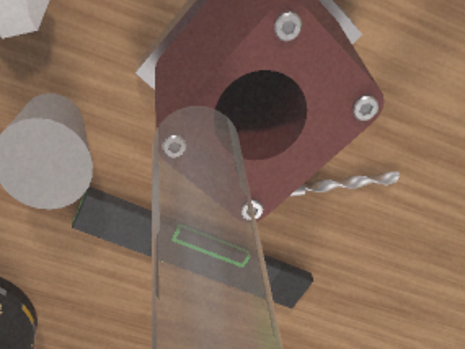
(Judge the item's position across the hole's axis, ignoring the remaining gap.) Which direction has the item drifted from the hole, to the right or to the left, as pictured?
It has drifted to the left.
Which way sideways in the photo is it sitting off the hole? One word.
left
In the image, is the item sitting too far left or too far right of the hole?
Left
